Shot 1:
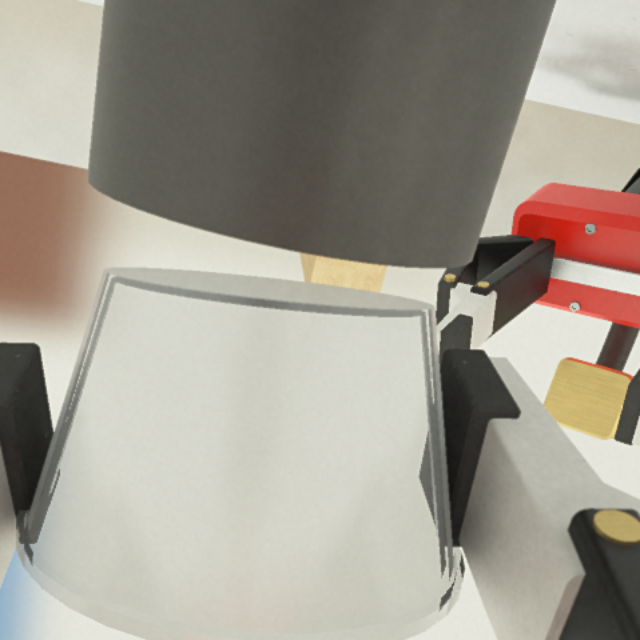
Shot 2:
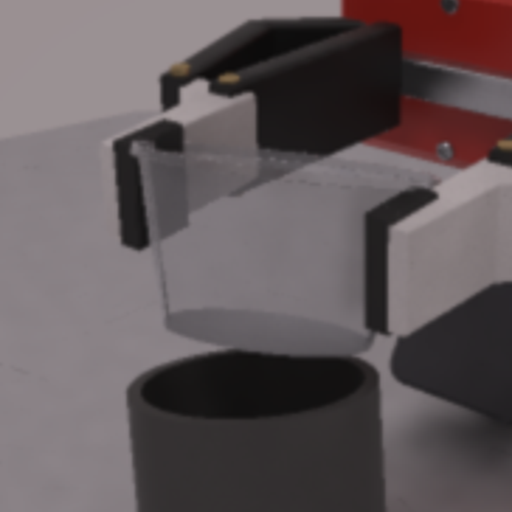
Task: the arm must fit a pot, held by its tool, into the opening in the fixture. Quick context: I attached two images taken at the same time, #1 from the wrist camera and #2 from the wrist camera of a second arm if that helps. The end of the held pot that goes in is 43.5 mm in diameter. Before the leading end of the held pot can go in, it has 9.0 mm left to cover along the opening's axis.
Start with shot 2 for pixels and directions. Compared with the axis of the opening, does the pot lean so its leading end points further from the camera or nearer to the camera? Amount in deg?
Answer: 5.2° nearer
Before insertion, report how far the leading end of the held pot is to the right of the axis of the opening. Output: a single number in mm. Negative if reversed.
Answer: +3.5
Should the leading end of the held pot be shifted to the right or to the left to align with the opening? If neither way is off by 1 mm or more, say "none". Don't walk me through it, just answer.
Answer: left
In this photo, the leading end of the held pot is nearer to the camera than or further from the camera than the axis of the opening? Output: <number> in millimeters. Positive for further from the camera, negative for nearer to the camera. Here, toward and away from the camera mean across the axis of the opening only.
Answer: +4.4
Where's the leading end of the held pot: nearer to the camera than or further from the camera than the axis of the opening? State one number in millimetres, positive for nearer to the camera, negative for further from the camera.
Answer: -4.4
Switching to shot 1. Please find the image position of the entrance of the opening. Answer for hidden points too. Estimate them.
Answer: x=282, y=212
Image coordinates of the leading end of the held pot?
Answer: x=269, y=286
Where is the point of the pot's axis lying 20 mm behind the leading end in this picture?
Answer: x=253, y=429
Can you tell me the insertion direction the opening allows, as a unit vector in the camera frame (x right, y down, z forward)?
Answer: [0.19, -0.90, -0.40]
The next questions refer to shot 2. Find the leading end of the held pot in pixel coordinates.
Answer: x=266, y=332
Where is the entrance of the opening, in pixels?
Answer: x=252, y=382
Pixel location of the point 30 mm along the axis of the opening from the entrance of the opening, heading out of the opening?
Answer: x=242, y=238
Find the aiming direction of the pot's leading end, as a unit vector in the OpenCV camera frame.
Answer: [-0.11, 0.98, 0.15]
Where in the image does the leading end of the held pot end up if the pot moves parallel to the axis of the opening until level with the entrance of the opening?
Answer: x=269, y=374
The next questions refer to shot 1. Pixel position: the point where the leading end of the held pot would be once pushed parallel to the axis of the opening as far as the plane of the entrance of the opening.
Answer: x=283, y=218
